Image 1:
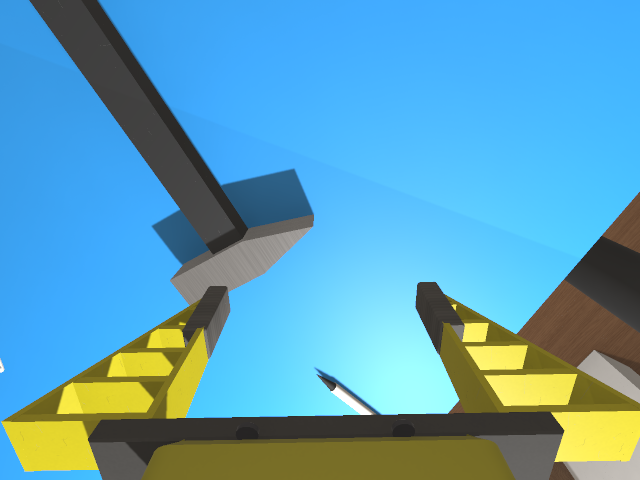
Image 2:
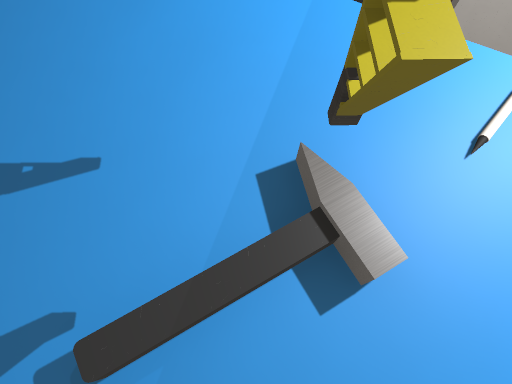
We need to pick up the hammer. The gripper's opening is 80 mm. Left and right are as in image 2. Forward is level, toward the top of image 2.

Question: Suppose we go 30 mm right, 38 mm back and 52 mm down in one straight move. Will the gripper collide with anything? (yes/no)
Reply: no
